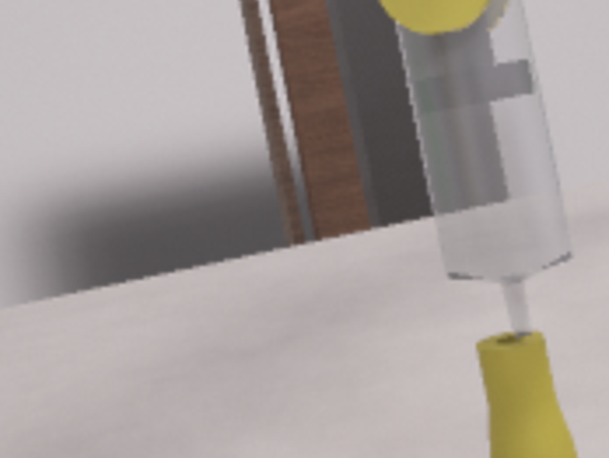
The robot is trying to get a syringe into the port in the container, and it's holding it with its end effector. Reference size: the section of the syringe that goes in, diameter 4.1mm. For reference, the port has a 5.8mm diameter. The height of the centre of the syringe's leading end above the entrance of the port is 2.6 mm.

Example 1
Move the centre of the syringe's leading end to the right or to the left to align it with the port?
left

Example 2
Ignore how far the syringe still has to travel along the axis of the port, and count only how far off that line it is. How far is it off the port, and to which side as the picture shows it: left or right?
2.5 mm to the right

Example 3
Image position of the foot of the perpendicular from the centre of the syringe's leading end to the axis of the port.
[507, 326]

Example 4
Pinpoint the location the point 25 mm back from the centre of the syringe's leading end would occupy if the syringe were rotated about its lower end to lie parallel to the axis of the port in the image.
[495, 196]

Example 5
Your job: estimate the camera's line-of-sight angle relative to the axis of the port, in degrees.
76

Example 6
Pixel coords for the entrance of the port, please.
[509, 340]

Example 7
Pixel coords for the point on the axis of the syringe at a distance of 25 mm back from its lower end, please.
[495, 195]

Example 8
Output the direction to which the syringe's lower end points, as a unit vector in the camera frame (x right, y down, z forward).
[0.19, 0.98, -0.06]

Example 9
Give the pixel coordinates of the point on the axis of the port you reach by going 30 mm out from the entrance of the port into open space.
[477, 181]

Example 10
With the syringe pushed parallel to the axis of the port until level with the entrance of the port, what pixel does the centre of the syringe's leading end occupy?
[525, 348]

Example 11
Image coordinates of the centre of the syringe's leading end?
[523, 334]

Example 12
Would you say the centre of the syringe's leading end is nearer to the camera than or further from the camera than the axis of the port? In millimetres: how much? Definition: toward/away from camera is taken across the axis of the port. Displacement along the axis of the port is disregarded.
Unclear from this view: somewhere between 12.0 mm nearer and 1.0 mm nearer. A closer look or another angle would help.

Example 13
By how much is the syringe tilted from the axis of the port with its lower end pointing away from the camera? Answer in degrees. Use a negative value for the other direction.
-2
